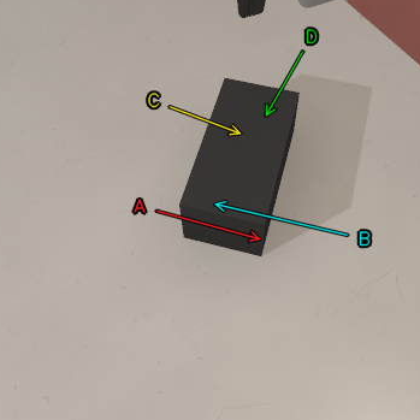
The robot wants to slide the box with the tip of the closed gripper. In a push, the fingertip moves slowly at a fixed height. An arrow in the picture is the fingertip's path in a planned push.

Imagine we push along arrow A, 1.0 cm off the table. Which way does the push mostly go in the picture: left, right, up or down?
right

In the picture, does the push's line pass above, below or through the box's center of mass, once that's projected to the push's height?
Below it

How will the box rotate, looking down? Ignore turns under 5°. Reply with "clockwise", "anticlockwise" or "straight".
anticlockwise
